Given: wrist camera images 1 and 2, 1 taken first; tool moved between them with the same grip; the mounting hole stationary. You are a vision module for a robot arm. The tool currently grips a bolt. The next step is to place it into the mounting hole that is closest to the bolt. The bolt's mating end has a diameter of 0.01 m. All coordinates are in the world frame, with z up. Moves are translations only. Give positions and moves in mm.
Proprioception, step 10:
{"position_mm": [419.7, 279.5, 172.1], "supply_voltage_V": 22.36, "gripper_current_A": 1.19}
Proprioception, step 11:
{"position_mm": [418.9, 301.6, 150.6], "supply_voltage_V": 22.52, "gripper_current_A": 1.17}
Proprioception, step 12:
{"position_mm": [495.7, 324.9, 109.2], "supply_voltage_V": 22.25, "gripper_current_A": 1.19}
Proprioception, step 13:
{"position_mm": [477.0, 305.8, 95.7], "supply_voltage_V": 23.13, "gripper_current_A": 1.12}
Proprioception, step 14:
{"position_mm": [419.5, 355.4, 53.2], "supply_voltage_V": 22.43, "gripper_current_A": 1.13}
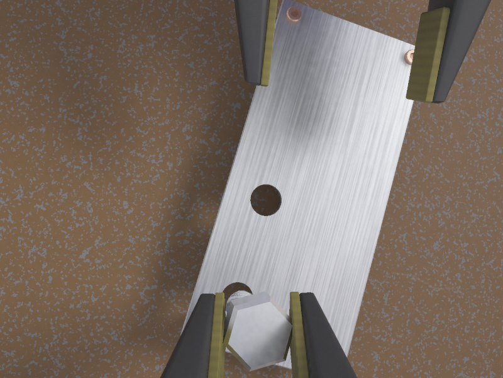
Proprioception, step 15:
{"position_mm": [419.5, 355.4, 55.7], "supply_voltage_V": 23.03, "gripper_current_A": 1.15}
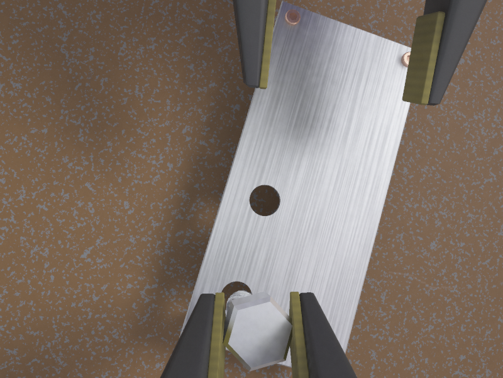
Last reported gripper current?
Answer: 1.15 A
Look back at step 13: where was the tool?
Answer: [477.0, 305.8, 95.7]
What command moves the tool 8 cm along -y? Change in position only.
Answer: [0.0, -80.0, 0.0]
